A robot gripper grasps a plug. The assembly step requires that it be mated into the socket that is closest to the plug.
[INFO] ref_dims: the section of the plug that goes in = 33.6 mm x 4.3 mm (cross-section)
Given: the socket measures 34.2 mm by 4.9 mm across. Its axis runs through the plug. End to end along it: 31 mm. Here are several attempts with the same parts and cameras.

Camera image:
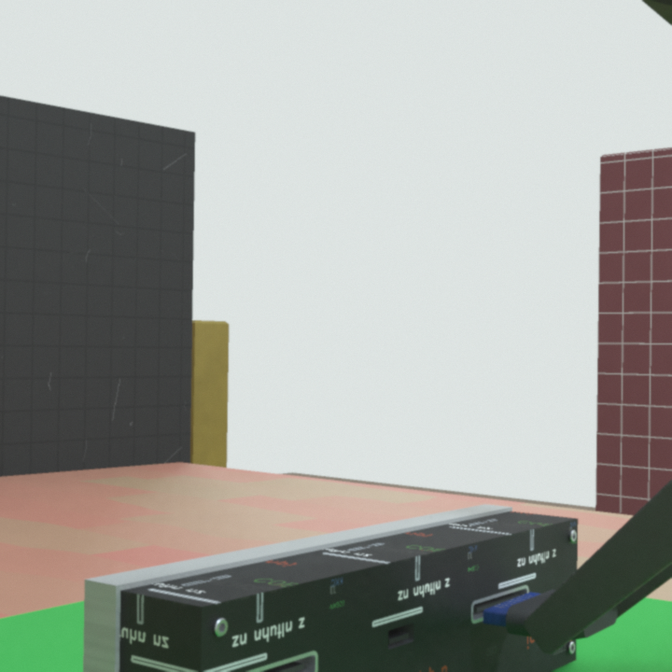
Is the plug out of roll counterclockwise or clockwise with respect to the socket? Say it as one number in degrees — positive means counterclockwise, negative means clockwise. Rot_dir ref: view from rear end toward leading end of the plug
0

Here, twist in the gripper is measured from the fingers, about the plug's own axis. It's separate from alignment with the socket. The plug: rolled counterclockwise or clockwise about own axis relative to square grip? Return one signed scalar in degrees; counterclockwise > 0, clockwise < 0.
0

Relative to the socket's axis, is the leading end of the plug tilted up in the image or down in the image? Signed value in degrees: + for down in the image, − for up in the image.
1
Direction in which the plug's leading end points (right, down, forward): [-0.83, 0.00, 0.56]

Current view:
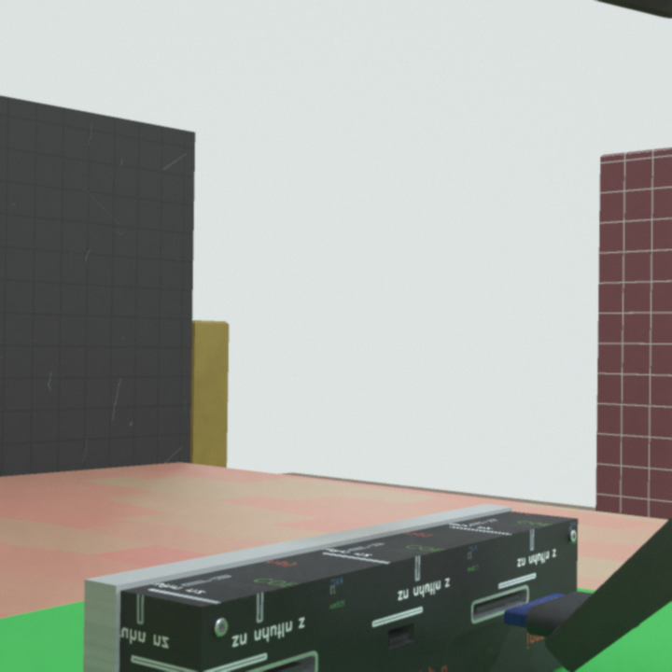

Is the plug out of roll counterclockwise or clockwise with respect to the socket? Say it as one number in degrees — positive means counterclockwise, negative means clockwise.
0

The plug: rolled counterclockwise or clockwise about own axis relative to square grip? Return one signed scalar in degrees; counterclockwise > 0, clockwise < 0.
-15

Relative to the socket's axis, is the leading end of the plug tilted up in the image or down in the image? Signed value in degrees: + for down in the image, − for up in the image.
0
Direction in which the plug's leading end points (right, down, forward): [-0.79, 0.00, 0.61]

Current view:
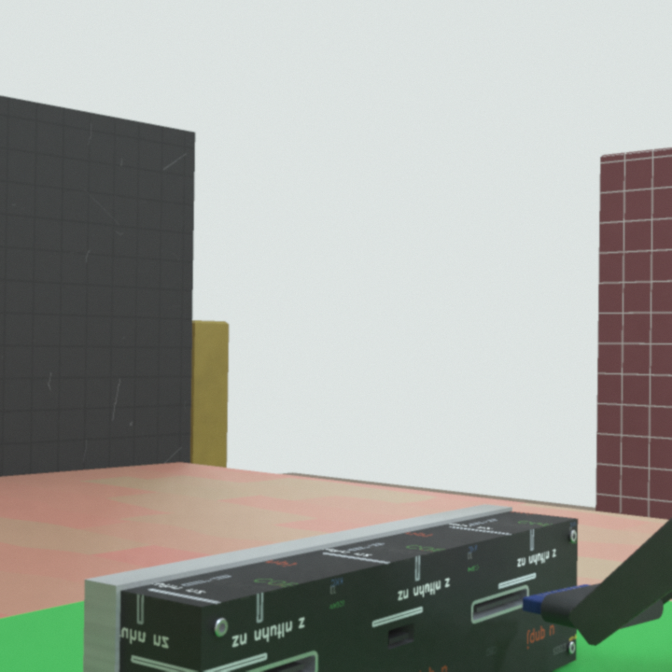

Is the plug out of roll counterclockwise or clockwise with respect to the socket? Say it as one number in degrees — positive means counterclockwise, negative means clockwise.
0

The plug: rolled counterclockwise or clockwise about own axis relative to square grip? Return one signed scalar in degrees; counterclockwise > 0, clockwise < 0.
0

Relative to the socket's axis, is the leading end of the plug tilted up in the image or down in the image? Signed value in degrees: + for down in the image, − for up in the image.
-2
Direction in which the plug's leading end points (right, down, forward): [-0.68, 0.00, 0.73]

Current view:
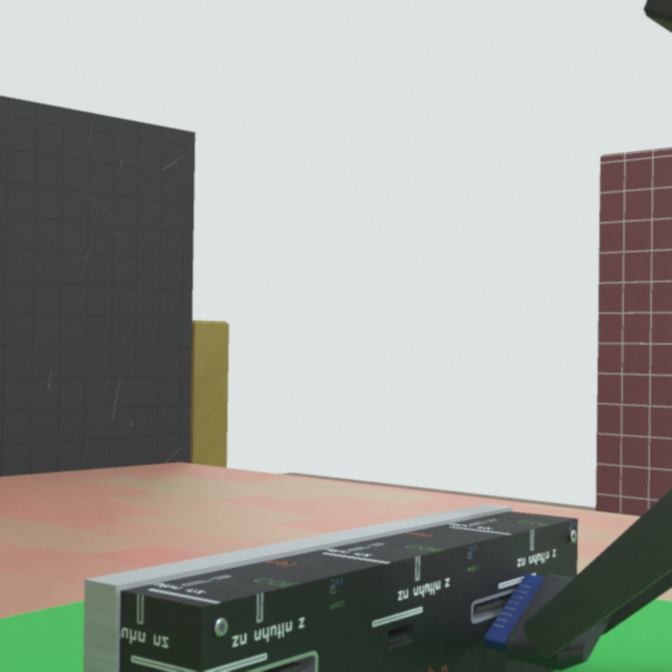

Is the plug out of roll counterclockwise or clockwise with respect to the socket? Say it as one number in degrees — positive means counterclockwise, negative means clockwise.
28

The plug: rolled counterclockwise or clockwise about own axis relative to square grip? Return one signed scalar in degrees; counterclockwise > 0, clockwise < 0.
28

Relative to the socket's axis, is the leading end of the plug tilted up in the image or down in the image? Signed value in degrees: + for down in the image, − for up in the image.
-3
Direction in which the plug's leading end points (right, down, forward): [-0.83, -0.07, 0.55]
